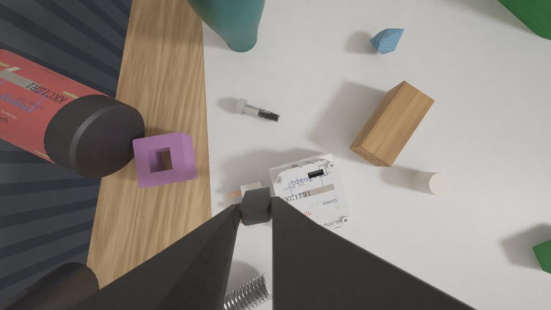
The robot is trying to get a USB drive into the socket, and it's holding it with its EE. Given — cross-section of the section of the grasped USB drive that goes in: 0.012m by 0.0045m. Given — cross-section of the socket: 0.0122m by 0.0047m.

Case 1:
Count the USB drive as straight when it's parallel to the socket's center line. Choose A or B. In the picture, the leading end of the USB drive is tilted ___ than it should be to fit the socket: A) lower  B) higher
B
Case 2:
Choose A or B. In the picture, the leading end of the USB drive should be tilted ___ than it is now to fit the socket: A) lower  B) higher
A
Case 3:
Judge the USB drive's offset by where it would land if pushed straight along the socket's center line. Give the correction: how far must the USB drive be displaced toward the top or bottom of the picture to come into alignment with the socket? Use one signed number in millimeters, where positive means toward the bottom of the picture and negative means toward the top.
-12.1 mm
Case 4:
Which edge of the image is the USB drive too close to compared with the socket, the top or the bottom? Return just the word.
bottom
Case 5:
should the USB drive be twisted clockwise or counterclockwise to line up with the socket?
counterclockwise
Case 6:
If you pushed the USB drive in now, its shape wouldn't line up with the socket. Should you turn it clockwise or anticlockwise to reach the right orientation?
Turn it anticlockwise.
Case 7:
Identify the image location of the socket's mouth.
(315, 173)
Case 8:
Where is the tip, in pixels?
(259, 190)
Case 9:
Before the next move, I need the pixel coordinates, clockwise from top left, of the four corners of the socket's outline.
(307, 173), (322, 168), (324, 174), (308, 178)
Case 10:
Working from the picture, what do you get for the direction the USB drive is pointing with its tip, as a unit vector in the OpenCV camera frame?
[-0.04, -0.11, 0.99]
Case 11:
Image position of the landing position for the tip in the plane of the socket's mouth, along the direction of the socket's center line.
(259, 189)
